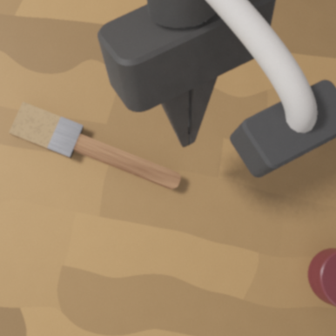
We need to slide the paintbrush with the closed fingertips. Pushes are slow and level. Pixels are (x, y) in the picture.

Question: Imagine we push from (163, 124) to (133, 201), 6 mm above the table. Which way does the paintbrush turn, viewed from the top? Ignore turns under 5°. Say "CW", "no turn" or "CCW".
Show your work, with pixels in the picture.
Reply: In the picture, it goes mostly down.
The center of mass is at (83, 144).
The push's line passes right of the center of mass.
Pushing down, right of the center of mass, turns it clockwise.
Answer: CW
